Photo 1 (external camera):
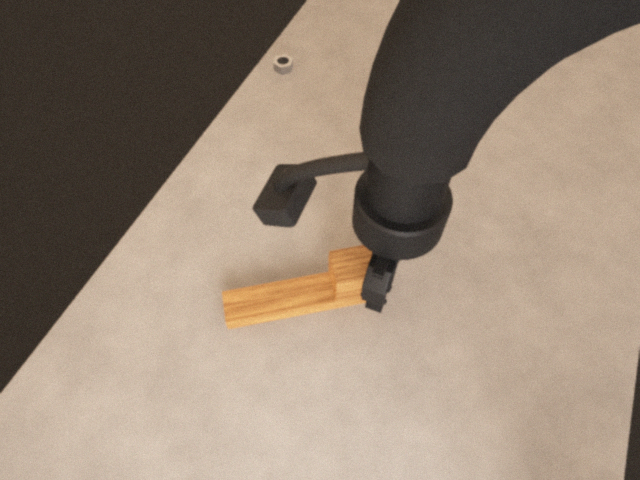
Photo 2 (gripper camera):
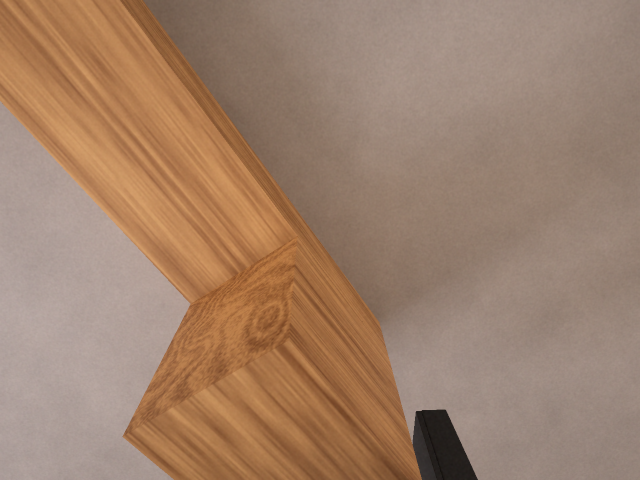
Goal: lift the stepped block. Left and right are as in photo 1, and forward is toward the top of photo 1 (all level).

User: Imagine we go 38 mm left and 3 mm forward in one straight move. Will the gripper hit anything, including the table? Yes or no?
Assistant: Yes
